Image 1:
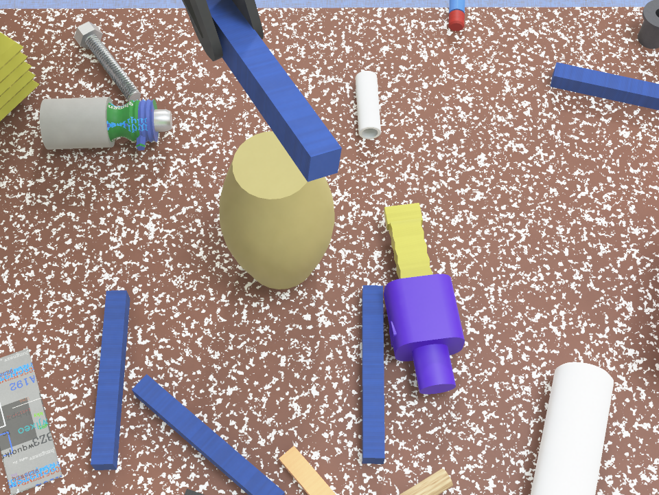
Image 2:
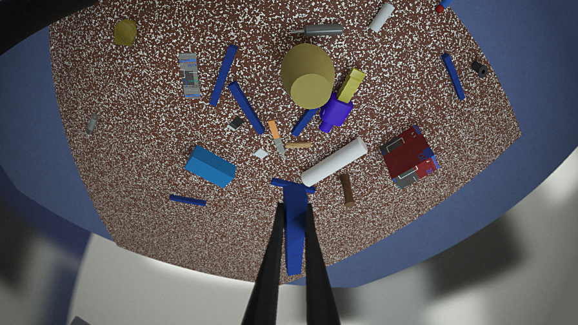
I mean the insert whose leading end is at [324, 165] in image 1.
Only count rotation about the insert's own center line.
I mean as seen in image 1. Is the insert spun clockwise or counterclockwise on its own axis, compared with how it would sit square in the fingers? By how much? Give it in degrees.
clockwise, 14°

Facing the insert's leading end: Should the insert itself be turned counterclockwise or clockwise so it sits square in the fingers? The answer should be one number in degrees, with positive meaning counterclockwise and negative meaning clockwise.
14

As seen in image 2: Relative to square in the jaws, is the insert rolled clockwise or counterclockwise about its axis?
counterclockwise

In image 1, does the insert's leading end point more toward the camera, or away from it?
toward

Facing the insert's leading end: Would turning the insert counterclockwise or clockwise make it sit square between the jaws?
counterclockwise
